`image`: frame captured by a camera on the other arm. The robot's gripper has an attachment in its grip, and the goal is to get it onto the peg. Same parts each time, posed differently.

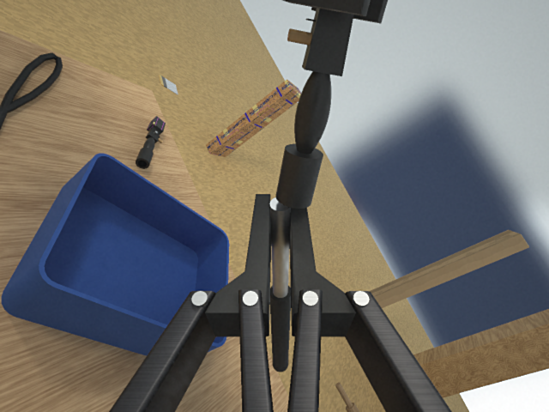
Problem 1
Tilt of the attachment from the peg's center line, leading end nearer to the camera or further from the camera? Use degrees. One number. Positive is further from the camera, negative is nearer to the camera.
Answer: -16

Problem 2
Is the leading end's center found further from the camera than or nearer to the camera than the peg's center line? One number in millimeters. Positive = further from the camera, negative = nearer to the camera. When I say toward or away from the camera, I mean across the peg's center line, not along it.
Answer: -1

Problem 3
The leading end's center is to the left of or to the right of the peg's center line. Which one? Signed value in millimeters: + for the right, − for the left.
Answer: 5
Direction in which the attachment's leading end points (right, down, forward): [-0.17, 0.86, 0.48]

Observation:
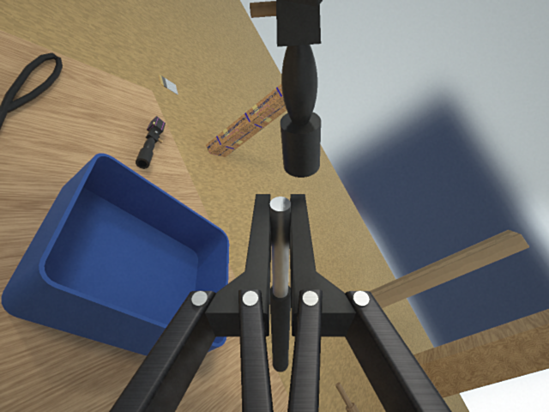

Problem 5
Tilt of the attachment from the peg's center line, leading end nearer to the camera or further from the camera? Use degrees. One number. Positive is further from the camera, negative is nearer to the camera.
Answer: 4

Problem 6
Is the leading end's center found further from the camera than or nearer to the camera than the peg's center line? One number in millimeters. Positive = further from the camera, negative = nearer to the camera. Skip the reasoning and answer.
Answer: 9

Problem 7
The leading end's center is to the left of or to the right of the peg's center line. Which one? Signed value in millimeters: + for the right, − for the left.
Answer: 7
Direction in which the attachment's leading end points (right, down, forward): [0.07, 0.65, 0.75]

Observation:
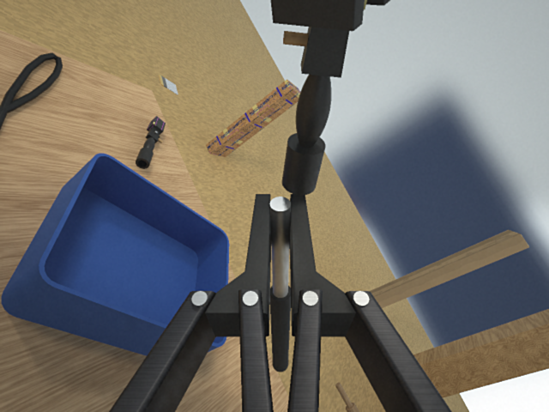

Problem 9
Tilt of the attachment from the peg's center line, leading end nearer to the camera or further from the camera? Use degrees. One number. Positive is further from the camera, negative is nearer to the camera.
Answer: 1

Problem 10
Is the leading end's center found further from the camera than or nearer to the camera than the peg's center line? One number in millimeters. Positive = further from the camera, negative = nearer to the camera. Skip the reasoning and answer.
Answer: 9

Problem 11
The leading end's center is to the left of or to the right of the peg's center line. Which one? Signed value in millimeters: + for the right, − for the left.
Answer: 7
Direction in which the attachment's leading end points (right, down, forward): [-0.10, 0.69, 0.72]

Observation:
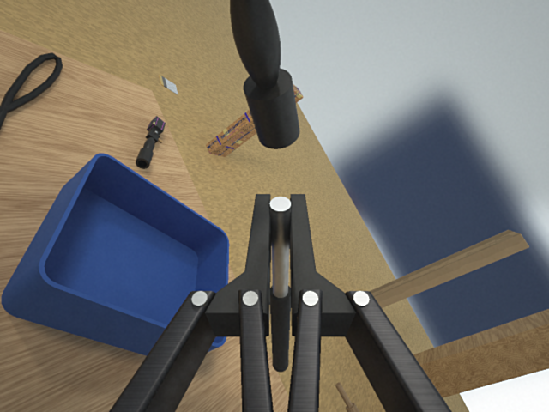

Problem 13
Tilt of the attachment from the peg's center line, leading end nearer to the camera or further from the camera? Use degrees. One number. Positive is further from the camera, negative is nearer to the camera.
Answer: 13

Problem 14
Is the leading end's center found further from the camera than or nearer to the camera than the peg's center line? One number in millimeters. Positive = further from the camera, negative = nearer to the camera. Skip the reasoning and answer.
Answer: 2

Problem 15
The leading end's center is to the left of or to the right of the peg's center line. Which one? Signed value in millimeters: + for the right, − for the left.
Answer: 0
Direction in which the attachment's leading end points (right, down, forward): [0.16, 0.52, 0.84]

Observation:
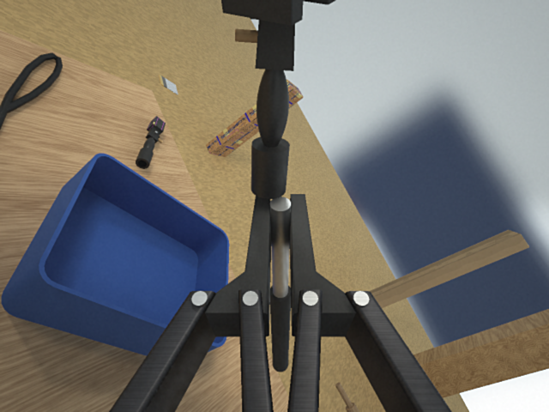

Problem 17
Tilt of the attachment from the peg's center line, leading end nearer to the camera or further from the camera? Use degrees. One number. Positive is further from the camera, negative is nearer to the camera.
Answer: -9

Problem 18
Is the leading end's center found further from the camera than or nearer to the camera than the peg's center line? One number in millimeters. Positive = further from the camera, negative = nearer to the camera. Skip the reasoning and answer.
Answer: 6

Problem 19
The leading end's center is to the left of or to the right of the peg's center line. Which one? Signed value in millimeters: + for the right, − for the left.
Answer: -4
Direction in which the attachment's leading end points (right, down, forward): [-0.06, 0.80, 0.59]
